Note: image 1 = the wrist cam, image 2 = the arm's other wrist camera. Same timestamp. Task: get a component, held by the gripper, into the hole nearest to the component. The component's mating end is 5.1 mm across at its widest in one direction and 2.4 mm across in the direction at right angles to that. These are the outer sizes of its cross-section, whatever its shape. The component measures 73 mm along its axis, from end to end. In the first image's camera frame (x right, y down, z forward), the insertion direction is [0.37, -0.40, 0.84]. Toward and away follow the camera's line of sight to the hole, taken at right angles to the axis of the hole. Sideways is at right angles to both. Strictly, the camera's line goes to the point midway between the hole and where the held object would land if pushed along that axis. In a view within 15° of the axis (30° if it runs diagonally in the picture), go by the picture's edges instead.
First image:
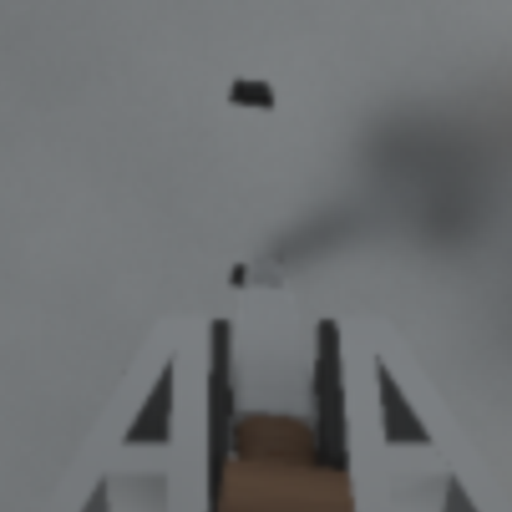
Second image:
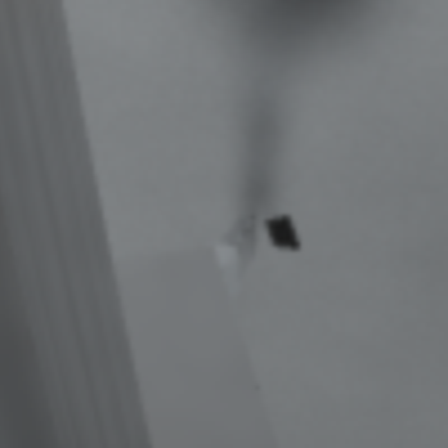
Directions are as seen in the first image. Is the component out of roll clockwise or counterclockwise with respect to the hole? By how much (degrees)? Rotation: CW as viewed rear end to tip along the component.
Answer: Can't tell exactly from this view: somewhere between 33.0° clockwise and 3.0° clockwise. A closer look or another angle would help.
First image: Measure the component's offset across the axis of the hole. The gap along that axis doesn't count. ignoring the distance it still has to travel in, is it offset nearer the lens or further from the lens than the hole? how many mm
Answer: nearer the lens, 3.6 mm
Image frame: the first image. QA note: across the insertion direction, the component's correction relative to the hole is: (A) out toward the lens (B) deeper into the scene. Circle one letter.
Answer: B
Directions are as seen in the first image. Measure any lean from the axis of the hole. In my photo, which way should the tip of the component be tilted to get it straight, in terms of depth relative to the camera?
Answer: Toward the camera
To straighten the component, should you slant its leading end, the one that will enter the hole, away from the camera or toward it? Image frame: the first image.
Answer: toward
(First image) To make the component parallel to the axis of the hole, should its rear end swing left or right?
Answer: Left
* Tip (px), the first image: [265, 260]
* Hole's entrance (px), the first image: [250, 277]
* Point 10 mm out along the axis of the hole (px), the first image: [221, 310]
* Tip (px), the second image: [252, 225]
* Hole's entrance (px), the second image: [282, 233]
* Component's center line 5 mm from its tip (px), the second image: [240, 243]
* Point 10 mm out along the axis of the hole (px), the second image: [265, 298]
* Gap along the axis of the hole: 0.5 mm
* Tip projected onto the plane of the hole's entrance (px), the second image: [253, 221]
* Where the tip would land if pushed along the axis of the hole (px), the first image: [266, 259]
